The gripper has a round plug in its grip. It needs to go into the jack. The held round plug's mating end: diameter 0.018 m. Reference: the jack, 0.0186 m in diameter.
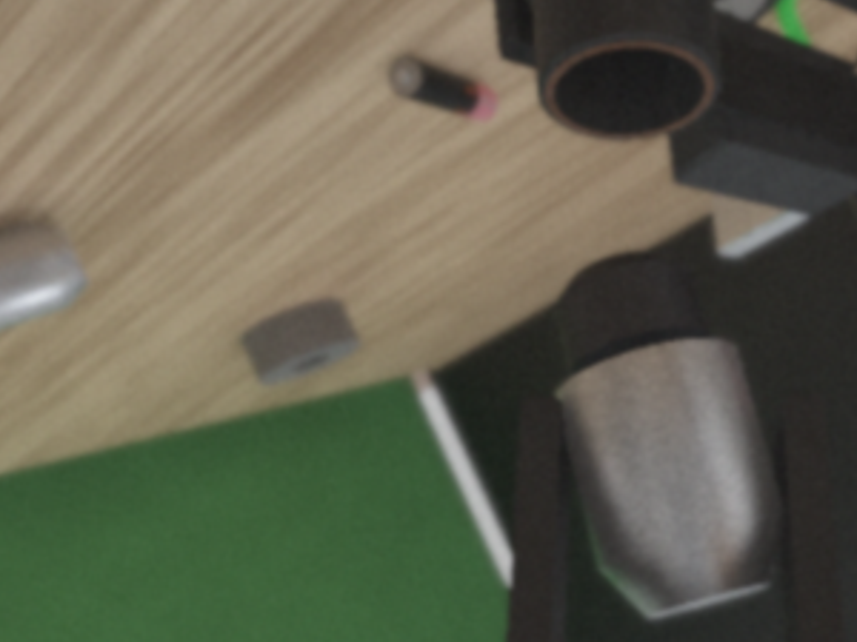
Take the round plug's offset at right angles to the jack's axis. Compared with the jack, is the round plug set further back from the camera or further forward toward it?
Further back
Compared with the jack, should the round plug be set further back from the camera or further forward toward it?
Further forward
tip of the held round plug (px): (617, 273)
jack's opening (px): (629, 93)
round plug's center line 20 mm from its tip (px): (658, 422)
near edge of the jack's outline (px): (627, 46)
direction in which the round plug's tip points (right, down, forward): [-0.26, -0.95, 0.20]
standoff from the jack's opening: 19.9 mm
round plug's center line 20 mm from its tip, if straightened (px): (626, 427)
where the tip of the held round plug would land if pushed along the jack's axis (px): (609, 130)
